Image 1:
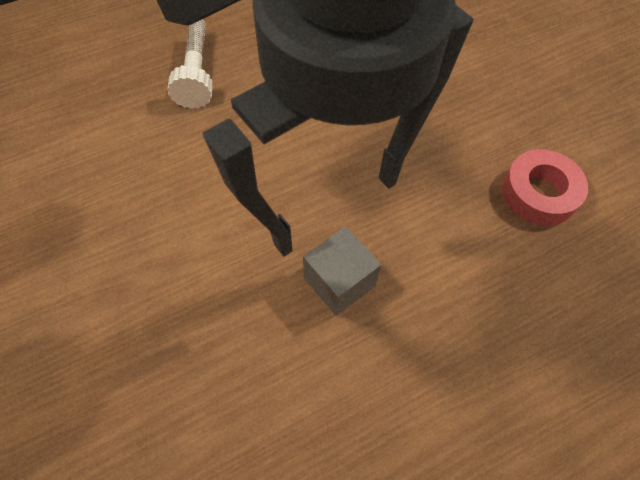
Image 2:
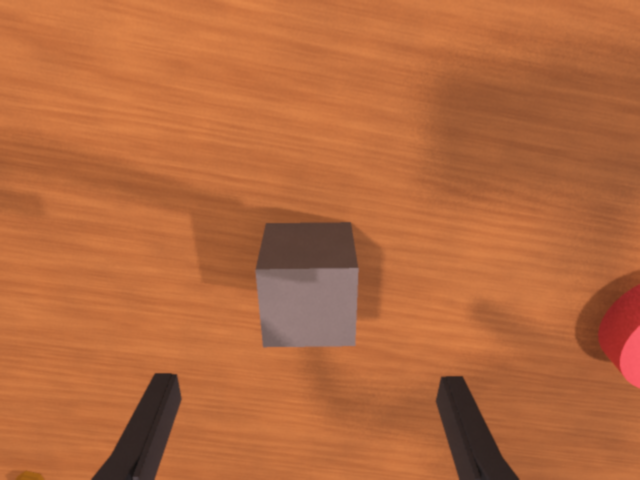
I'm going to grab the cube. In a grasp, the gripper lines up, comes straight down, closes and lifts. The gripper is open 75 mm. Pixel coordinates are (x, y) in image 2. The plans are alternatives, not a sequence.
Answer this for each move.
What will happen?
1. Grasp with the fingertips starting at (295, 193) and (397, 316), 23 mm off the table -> It slips out as the fingers close.
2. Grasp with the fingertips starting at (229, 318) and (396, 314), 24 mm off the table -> It's held firmly, and lifts cleanly.
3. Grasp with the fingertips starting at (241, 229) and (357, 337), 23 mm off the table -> It's held firmly, and lifts cleanly.
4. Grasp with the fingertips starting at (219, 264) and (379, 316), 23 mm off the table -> It's held firmly, and lifts cleanly.
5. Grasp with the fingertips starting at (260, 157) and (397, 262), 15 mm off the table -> A finger catches its edge, and pushes it aside.
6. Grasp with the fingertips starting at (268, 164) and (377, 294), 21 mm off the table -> It slips out as the fingers close.
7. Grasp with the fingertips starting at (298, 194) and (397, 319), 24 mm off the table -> It slips out as the fingers close.
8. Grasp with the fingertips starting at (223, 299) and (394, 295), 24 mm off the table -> It's held firmly, and lifts cleanly.
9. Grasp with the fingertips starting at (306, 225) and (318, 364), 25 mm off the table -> It's held firmly, and lifts cleanly.
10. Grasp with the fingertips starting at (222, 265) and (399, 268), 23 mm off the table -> It's held firmly, and lifts cleanly.
